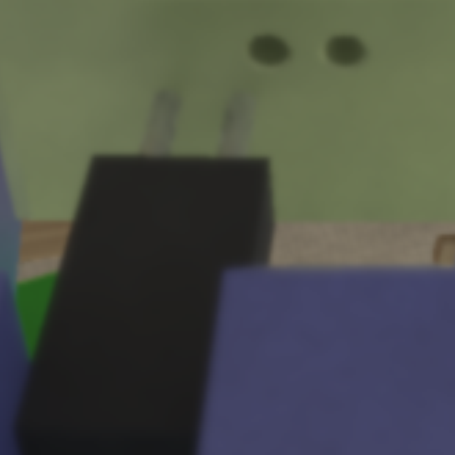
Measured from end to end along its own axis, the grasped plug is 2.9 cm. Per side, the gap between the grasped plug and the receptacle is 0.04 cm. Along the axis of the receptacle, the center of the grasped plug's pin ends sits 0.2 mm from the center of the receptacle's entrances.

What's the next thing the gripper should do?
Shift the grasped plug 6 mm right and 5 mm toward the camera. Then guide it straight in.
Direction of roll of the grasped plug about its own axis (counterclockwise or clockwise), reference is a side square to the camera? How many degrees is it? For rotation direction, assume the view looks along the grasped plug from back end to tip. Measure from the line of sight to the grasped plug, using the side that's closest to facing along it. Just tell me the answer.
Counterclockwise, 14°
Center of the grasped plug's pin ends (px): (204, 101)
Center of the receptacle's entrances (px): (306, 53)
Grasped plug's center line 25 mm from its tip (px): (136, 413)
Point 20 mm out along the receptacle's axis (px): (276, 292)
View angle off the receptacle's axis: 42°
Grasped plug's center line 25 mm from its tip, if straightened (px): (143, 417)
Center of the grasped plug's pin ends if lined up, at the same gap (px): (305, 55)
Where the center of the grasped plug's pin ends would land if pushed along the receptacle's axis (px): (205, 99)
